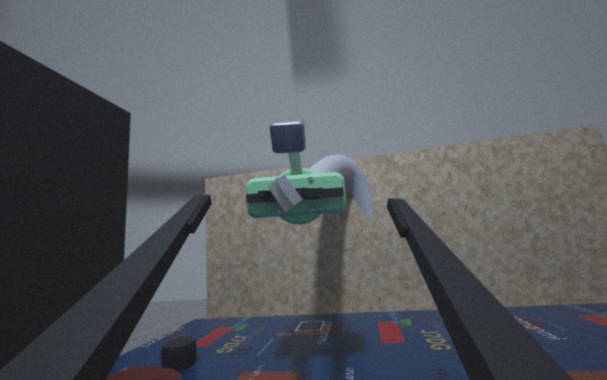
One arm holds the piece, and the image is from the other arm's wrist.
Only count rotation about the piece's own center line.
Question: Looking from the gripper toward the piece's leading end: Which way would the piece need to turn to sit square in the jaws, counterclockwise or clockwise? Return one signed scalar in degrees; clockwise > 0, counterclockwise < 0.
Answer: -32

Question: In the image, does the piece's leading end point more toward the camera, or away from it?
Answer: Toward

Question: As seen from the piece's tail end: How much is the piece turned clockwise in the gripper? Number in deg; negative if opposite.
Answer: 32
